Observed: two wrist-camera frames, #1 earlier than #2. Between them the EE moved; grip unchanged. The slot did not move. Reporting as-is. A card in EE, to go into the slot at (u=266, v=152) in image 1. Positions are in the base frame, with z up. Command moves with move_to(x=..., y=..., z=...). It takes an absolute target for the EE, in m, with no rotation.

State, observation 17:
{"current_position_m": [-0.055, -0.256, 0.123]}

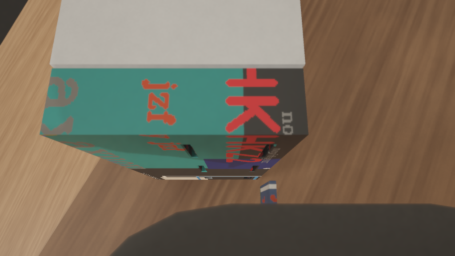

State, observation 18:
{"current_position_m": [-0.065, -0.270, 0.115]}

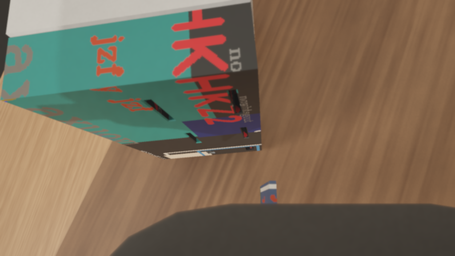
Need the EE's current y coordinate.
-0.270 m
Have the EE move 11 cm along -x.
move_to(x=-0.175, y=-0.270, z=0.115)
